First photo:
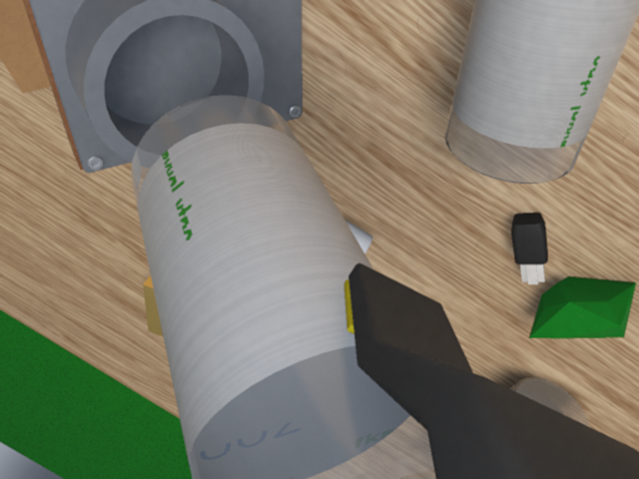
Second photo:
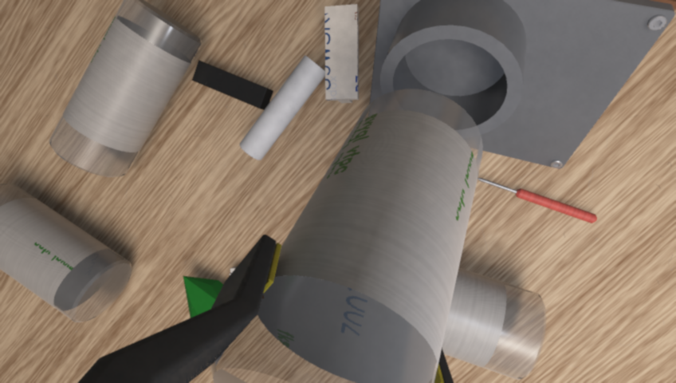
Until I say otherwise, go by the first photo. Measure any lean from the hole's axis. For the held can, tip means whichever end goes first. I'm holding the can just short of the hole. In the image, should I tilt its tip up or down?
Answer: Down

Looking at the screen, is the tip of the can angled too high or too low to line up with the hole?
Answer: Too high

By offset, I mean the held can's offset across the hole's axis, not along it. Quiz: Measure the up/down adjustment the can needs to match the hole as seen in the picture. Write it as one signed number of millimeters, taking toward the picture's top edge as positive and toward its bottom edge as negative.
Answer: +7.0 mm

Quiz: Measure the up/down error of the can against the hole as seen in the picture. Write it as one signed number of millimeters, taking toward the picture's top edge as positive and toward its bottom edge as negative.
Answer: -7.0 mm

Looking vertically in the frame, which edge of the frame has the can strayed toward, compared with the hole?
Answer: The bottom edge

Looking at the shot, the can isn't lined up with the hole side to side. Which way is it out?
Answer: Left

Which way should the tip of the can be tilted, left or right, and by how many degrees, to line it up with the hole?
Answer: Left, 9 degrees

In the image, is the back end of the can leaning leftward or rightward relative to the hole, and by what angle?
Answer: Leftward, 9°

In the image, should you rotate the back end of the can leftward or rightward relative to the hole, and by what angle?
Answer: Rightward, 9°
